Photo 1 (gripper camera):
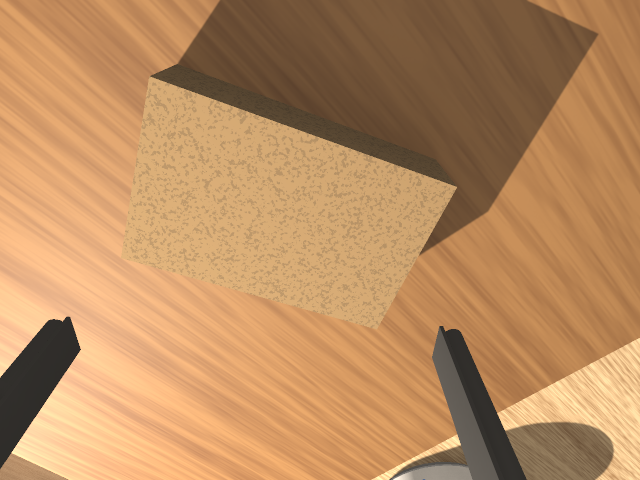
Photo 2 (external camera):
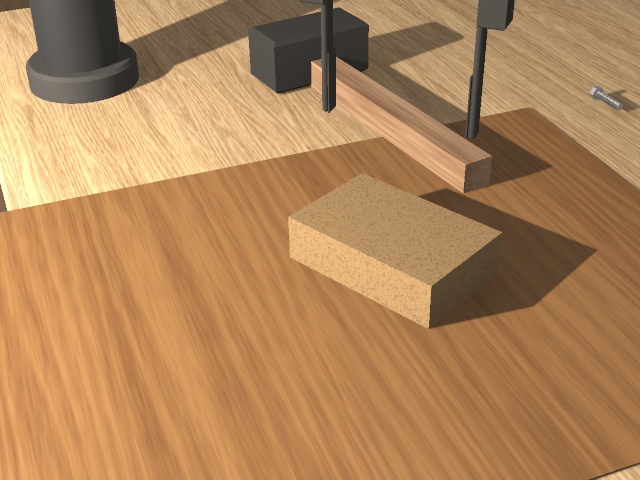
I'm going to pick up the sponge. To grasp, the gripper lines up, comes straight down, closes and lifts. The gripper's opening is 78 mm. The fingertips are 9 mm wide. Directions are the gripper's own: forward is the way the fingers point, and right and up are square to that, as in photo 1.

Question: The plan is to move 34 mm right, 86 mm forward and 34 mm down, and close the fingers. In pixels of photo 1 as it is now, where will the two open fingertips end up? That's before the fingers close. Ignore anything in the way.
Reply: (273, 257) and (449, 262)

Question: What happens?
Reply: A finger hits the sponge on the way in.

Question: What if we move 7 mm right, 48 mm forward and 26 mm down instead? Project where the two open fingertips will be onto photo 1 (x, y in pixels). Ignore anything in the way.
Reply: (185, 295) and (408, 301)

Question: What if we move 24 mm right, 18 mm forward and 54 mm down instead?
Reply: (222, 425) and (464, 429)

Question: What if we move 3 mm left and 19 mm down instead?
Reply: (85, 395) and (410, 401)

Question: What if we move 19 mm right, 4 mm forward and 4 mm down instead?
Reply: (175, 335) and (508, 343)

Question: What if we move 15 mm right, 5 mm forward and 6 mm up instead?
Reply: (150, 297) and (499, 306)
